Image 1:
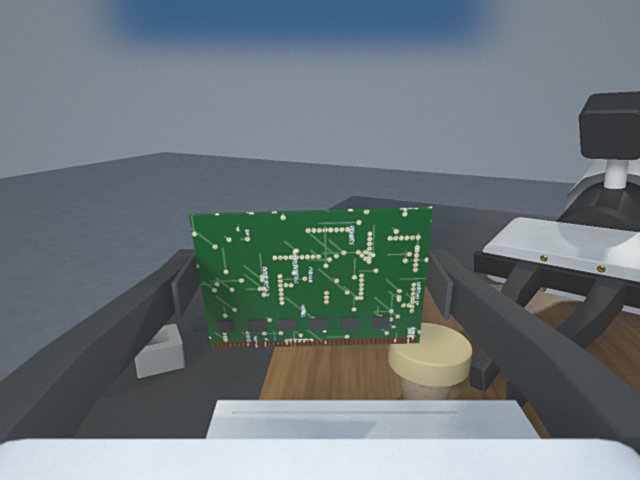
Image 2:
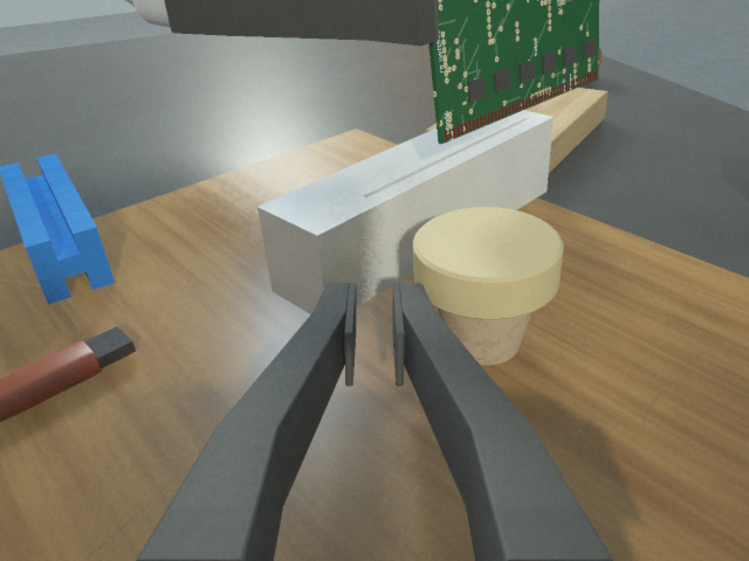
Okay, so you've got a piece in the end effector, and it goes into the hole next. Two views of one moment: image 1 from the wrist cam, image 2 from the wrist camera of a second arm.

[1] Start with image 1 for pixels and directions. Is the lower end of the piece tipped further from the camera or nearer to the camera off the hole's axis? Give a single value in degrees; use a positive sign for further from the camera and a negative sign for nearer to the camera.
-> 8
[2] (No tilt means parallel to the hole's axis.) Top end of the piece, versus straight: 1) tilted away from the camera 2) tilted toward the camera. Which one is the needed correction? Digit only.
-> 1
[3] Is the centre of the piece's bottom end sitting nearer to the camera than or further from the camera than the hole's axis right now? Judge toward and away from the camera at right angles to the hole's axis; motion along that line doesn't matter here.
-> further
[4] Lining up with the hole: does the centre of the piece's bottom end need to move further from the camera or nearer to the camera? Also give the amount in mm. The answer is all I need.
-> 22 mm nearer
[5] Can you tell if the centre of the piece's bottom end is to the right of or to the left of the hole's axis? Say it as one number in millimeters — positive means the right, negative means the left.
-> -14
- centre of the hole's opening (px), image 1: [345, 412]
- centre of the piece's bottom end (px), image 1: [315, 345]
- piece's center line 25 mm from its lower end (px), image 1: [313, 300]
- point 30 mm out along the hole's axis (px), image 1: [346, 352]
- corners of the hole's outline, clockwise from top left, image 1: [237, 410], [452, 410], [453, 414], [236, 414]
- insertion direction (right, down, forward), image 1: [0.00, 0.94, 0.33]
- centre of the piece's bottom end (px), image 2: [527, 108]
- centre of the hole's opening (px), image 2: [454, 153]
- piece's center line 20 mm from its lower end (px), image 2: [525, 50]
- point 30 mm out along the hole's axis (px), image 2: [455, 75]
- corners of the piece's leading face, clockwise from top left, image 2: [443, 142], [591, 80], [595, 80], [447, 142]
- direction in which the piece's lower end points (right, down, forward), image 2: [0.14, 0.89, 0.44]
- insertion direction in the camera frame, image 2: [0.06, 0.84, 0.55]
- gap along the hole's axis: 19 mm
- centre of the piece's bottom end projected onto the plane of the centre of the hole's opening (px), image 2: [524, 157]
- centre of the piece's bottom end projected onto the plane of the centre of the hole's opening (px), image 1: [315, 379]
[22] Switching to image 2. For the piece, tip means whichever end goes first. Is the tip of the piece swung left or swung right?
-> It's swung right.
